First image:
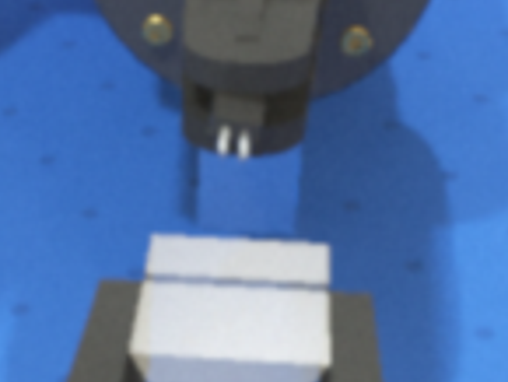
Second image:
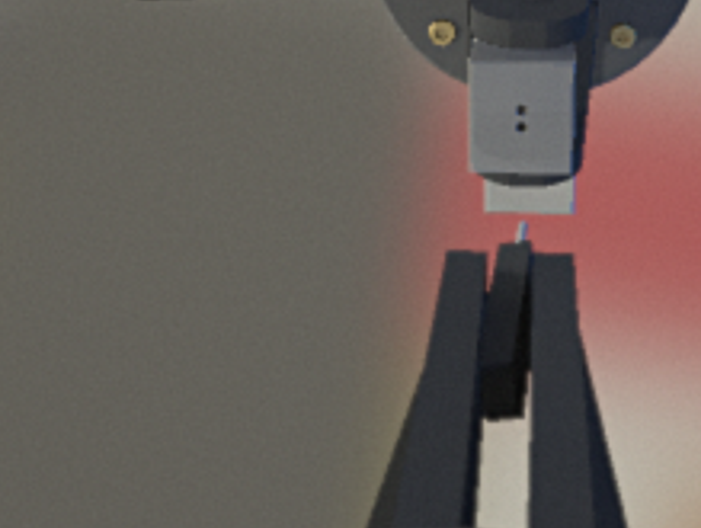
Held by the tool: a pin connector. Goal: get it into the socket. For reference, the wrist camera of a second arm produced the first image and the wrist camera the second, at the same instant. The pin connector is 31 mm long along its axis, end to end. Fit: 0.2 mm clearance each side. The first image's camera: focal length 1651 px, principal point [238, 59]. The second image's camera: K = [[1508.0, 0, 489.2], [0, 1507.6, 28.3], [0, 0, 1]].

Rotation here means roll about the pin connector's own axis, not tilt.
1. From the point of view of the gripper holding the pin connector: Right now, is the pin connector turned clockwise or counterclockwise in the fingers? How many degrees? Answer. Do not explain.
Counterclockwise, 12°

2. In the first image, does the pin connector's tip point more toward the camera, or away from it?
Toward
